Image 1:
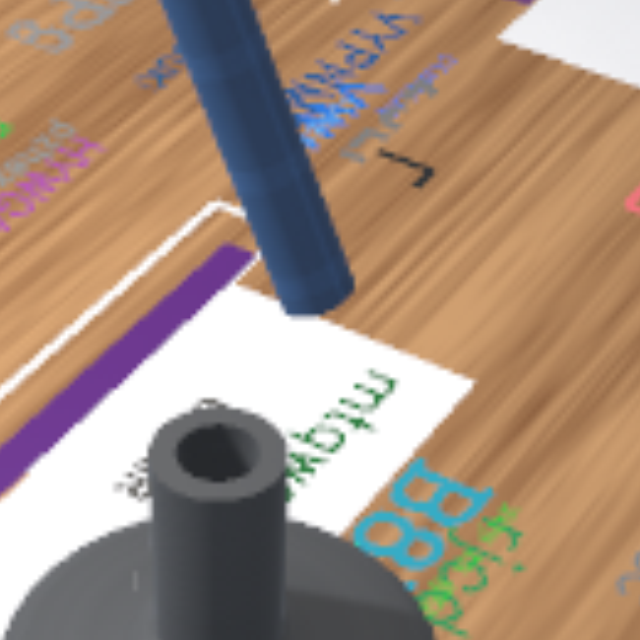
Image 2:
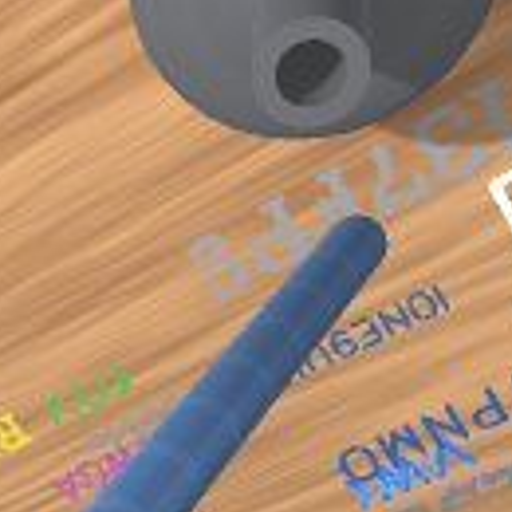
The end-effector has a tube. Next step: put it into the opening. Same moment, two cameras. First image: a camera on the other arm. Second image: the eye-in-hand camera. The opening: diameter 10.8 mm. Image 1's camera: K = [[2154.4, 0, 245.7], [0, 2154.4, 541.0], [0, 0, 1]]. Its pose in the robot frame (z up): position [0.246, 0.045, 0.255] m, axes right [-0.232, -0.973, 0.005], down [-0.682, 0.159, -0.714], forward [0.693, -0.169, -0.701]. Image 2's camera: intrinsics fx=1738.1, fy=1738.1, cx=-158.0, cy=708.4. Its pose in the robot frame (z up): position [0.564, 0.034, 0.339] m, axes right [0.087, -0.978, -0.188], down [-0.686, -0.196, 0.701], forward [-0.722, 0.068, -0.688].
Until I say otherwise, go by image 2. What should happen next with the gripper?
Swing the tube's back end 14° right and 14° away from the camera, pivoting on its tip. Shift the tube 6 mm left and 12 mm toward the camera. Then slide it straight in.
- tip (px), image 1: (318, 294)
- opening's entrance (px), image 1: (218, 452)
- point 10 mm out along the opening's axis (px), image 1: (217, 392)
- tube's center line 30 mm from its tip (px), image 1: (231, 66)
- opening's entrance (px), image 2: (310, 73)
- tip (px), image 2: (356, 245)
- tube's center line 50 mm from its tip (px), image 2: (260, 362)
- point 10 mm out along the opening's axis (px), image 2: (310, 103)
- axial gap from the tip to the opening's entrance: 31 mm
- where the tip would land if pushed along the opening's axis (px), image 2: (353, 143)
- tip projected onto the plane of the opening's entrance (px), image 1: (311, 493)
